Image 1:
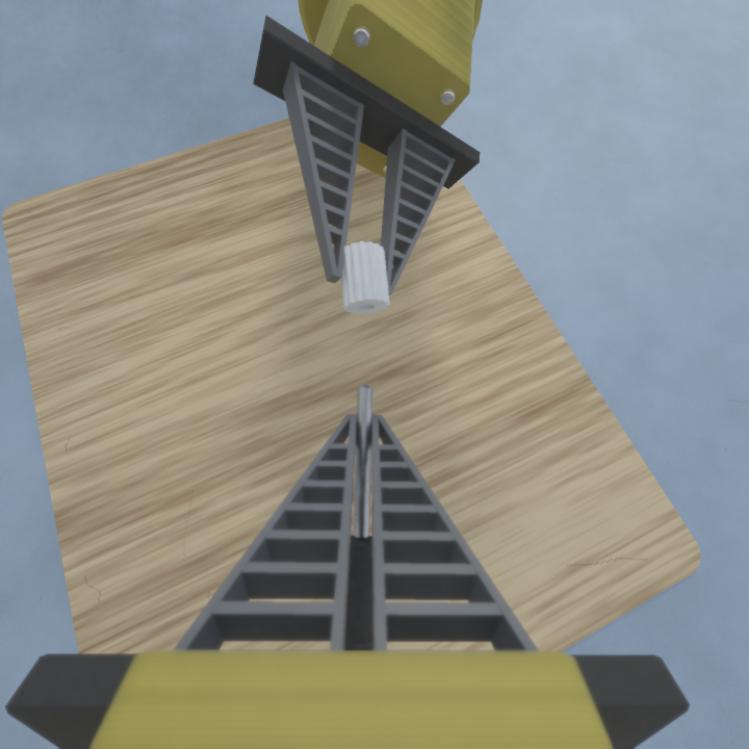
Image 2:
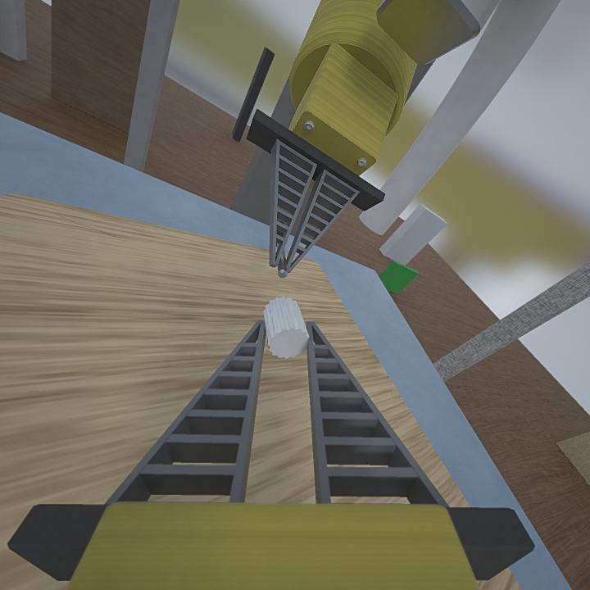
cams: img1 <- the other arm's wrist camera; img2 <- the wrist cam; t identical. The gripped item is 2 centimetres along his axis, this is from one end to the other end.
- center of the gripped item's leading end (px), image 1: (367, 307)
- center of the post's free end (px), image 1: (365, 385)
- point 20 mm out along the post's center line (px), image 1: (366, 324)
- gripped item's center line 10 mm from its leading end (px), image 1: (364, 279)
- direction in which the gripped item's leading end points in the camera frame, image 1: [0.09, 0.99, -0.12]
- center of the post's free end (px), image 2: (282, 274)
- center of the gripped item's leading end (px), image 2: (281, 311)
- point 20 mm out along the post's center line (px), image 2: (284, 296)
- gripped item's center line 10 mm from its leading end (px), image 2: (285, 326)
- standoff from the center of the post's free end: 27 mm
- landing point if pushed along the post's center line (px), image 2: (279, 280)
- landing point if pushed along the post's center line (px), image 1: (365, 386)
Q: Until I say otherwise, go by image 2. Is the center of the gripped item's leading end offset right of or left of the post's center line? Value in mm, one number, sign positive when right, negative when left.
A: -2
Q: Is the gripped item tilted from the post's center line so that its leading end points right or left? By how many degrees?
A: 6 deg left
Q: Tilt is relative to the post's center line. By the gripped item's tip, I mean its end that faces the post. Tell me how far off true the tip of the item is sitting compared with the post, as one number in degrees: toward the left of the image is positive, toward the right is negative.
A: 6°
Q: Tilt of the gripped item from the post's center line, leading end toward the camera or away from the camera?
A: toward
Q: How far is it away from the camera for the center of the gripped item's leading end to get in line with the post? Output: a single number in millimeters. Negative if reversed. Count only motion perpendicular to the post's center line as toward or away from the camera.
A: -3
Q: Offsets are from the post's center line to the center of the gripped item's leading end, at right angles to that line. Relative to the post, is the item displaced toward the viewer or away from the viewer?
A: Away from the viewer
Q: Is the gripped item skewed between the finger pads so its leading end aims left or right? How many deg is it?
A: 10 deg left
